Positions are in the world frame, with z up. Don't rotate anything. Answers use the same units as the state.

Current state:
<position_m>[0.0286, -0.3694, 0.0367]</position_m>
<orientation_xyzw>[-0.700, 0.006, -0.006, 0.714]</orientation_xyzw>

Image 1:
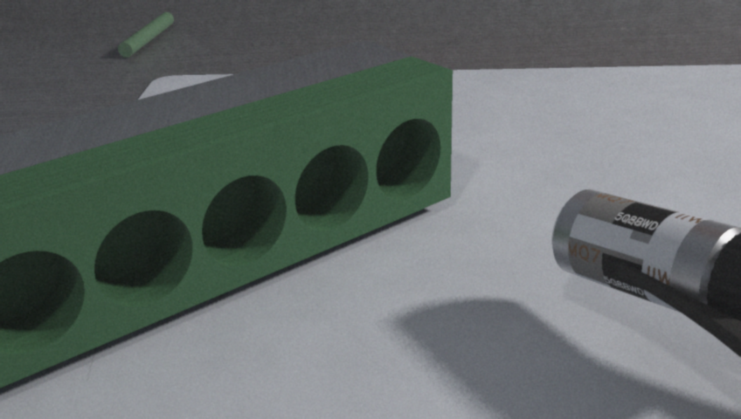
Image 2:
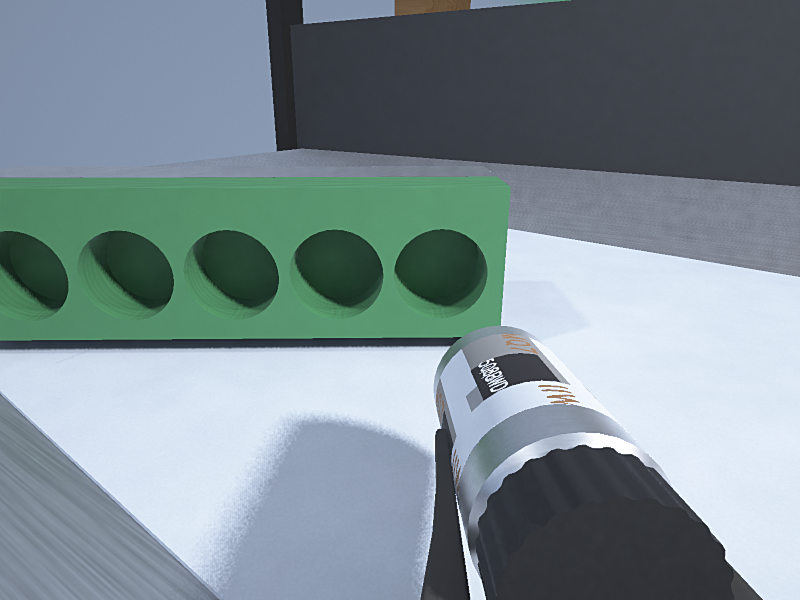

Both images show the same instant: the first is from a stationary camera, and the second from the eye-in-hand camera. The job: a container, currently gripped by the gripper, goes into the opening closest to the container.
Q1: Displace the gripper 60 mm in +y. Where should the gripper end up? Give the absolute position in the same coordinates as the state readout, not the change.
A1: [0.0286, -0.3094, 0.0367]
